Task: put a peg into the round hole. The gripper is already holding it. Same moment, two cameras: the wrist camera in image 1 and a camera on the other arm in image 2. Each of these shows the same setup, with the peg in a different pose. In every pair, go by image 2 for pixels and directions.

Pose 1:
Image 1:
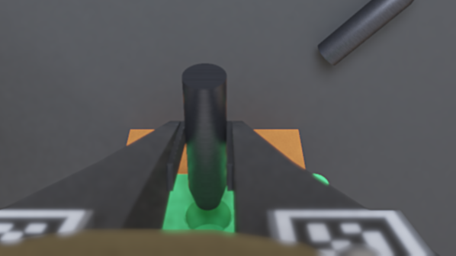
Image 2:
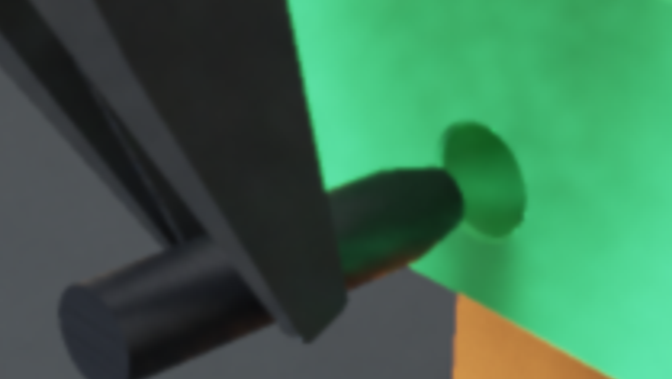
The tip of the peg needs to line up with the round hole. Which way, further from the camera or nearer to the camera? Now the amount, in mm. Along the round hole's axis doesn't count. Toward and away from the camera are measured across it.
0.0 mm

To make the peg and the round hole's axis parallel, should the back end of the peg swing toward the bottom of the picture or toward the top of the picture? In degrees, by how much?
0.0 deg

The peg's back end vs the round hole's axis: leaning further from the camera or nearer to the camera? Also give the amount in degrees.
0.0 deg

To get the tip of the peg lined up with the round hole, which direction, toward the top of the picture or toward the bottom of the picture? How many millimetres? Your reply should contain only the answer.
0.0 mm

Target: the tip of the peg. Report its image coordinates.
(440, 198)

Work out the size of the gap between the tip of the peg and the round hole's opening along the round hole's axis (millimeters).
6.6 mm

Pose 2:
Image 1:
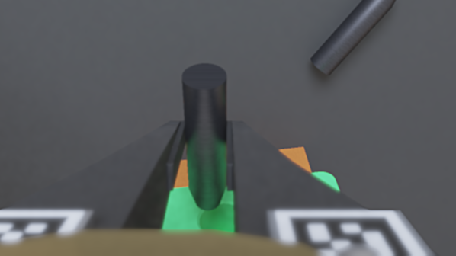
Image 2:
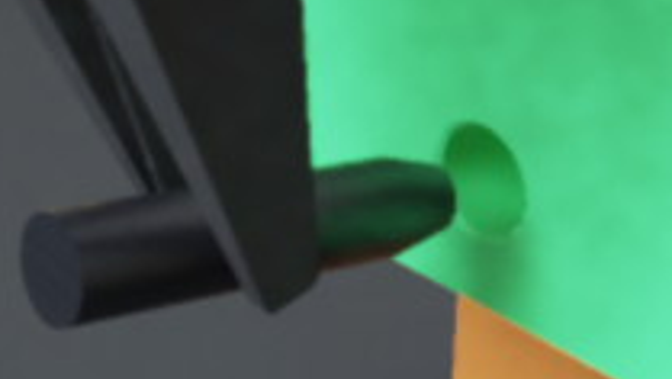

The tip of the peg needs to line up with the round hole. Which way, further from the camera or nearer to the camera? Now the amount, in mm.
Further, 4.4 mm

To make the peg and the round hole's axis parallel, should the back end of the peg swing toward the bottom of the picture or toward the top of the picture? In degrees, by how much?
Down, 8.9 deg

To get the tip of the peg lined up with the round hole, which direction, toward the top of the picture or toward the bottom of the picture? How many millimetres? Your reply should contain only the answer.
Down, 0.4 mm

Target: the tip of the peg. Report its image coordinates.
(434, 197)

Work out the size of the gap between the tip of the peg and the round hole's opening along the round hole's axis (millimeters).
10.9 mm

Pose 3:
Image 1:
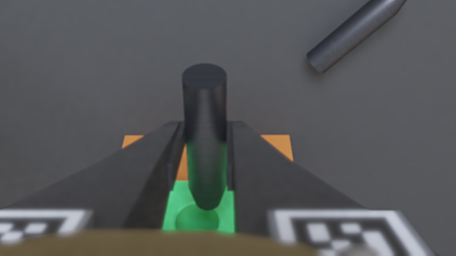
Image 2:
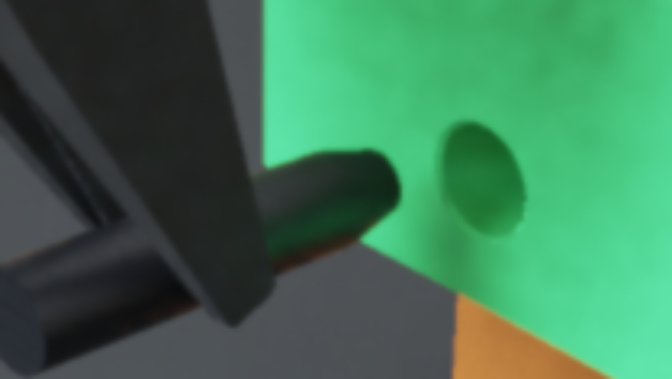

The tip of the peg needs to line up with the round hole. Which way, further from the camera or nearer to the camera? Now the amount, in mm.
Nearer, 1.6 mm

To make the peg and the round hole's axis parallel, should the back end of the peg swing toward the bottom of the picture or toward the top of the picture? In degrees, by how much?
Down, 0.1 deg

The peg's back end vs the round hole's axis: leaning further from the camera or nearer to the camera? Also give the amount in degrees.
Further, 0.1 deg

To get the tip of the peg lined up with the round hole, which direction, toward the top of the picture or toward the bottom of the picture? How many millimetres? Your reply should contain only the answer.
Down, 4.7 mm

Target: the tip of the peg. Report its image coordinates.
(378, 181)

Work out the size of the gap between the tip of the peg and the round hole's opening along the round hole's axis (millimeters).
13.2 mm

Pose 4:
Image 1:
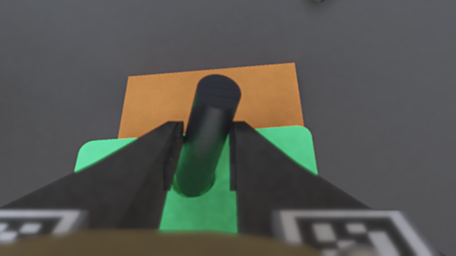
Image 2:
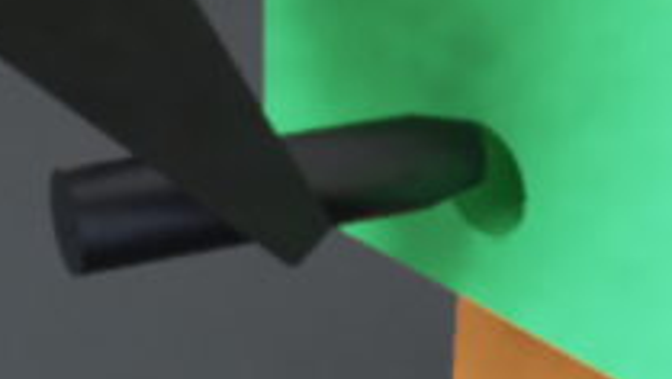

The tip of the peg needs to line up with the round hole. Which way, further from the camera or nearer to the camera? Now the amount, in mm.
Further, 3.1 mm

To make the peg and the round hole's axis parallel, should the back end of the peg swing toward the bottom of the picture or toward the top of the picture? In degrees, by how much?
Down, 10.5 deg

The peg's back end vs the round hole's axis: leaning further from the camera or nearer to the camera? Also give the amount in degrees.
Further, 14.6 deg

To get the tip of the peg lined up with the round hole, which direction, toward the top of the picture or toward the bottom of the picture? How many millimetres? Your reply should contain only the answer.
Down, 3.9 mm

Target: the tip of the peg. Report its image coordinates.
(471, 152)

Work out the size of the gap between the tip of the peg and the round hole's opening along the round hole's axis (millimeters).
2.0 mm
